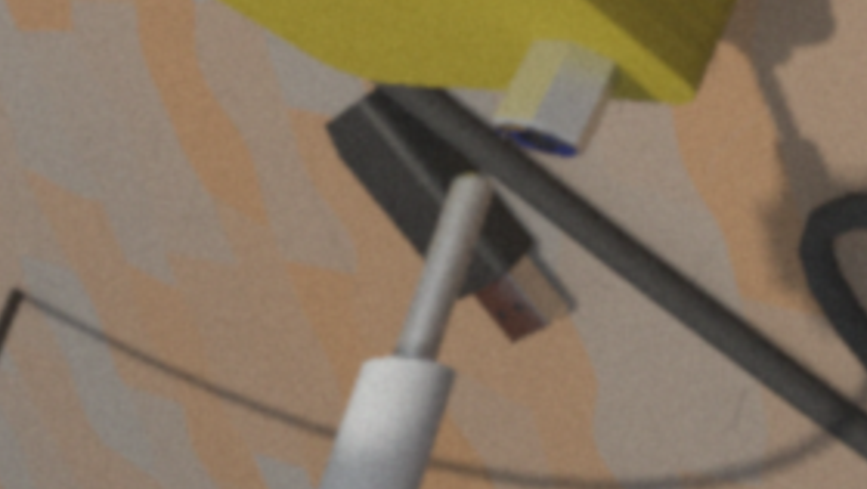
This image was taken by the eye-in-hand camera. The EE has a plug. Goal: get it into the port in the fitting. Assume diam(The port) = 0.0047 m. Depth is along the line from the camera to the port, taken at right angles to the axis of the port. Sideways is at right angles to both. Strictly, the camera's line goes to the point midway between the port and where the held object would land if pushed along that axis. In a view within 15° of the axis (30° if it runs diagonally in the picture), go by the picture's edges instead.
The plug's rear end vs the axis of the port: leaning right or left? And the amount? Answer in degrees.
Right, 9 degrees

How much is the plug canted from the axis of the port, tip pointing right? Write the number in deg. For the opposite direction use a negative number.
-9

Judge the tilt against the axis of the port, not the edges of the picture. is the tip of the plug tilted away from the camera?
yes

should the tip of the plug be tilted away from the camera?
no
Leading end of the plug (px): (475, 178)
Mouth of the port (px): (537, 140)
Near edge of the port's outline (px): (540, 135)
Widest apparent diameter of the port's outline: 44 px
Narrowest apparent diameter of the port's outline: 11 px
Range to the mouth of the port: 16.2 cm

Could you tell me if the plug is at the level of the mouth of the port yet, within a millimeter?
No
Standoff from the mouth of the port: 0.0062 m
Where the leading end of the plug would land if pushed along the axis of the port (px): (505, 122)
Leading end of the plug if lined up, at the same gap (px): (509, 196)
